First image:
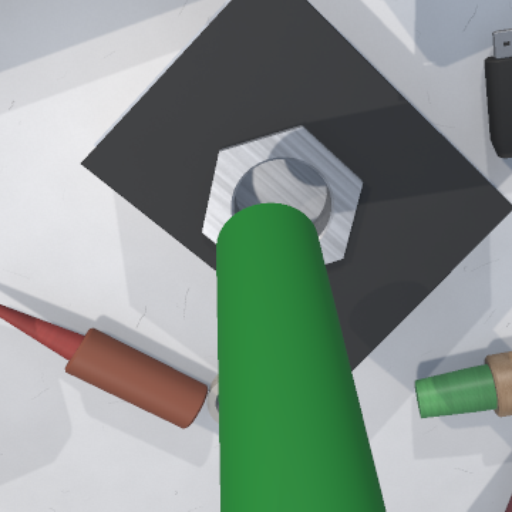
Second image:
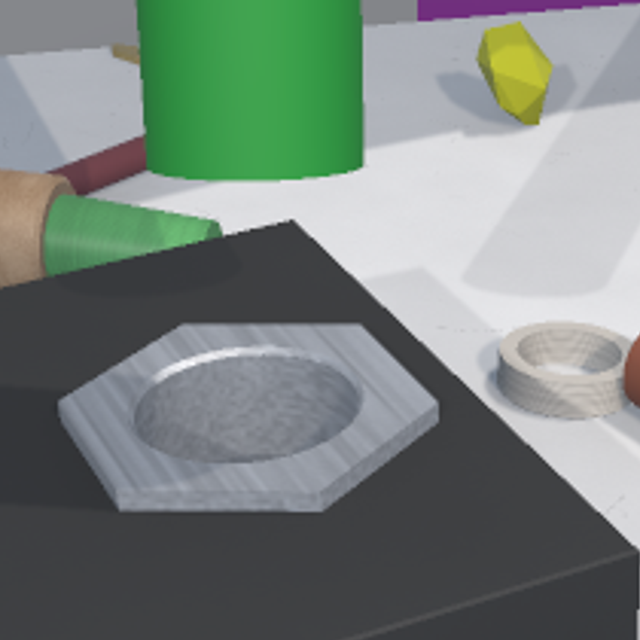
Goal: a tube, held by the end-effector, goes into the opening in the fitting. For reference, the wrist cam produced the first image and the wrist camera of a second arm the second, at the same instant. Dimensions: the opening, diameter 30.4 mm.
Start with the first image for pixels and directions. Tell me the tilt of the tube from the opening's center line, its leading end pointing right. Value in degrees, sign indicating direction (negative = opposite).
-2

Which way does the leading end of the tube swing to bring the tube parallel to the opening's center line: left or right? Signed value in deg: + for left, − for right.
-2

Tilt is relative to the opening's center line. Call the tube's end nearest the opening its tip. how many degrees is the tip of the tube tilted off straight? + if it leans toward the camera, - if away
+15°

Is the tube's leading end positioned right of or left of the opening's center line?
Left

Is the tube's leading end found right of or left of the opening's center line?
Left
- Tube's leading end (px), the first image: (268, 246)
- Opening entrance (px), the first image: (283, 207)
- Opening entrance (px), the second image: (245, 402)
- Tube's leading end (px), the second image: (256, 165)
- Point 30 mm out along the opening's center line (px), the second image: (220, 189)
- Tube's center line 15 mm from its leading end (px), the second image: (250, 35)
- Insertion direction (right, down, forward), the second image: [0.05, 0.78, 0.63]
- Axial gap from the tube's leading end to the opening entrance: 33.5 mm
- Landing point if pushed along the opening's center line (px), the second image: (281, 406)
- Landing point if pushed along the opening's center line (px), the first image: (266, 208)

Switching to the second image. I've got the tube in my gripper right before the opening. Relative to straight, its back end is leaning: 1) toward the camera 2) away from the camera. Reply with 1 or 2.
2

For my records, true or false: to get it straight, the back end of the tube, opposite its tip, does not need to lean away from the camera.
True
